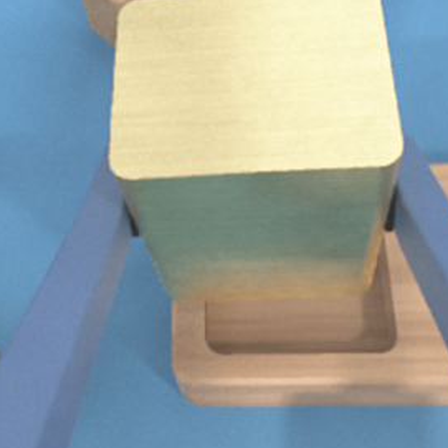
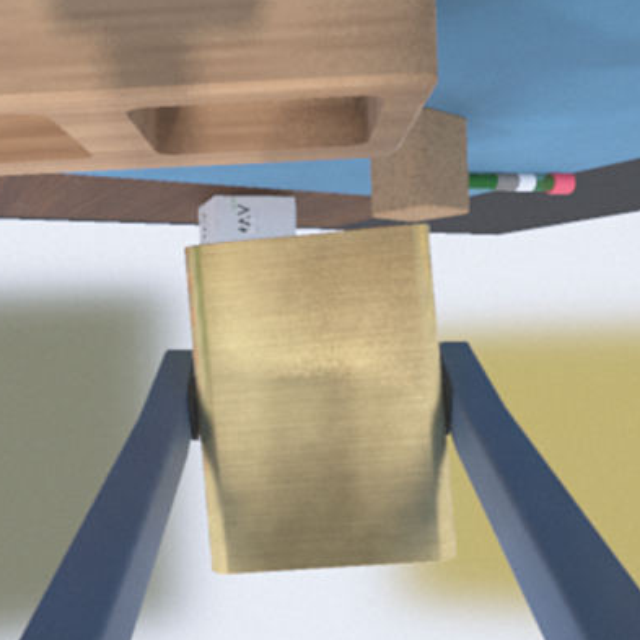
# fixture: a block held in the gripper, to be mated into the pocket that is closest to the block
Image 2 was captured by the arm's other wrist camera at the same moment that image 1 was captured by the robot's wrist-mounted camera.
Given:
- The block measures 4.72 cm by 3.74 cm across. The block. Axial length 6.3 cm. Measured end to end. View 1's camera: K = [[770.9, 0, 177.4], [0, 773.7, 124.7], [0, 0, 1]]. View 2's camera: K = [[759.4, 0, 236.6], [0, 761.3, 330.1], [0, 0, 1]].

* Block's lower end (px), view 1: [263, 223]
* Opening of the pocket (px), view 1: [296, 279]
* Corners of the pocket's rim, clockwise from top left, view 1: [204, 214], [380, 210], [400, 353], [205, 354]
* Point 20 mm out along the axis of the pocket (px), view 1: [301, 251]
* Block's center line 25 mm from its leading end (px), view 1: [258, 175]
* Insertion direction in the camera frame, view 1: [0.08, 0.50, 0.86]
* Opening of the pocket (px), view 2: [257, 129]
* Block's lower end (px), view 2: [303, 244]
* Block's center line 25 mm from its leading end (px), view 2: [313, 361]
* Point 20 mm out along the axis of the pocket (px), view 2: [260, 226]
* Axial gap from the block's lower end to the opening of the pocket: 23 mm
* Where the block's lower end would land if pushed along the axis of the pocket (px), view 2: [300, 134]
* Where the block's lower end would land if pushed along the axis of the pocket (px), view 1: [261, 258]
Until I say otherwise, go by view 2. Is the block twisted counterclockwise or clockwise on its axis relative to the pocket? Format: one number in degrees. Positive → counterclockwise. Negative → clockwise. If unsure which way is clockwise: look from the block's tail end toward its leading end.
0
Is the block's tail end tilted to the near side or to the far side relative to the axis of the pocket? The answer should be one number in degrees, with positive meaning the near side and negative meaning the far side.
-1
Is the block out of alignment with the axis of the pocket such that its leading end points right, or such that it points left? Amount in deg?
3 degrees left
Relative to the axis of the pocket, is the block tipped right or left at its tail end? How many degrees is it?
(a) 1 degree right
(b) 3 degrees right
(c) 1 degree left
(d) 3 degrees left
b
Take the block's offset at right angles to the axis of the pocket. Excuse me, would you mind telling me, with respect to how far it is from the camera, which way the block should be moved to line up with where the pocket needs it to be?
Nearer the camera
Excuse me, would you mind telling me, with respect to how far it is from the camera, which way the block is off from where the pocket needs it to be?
Too far from the camera
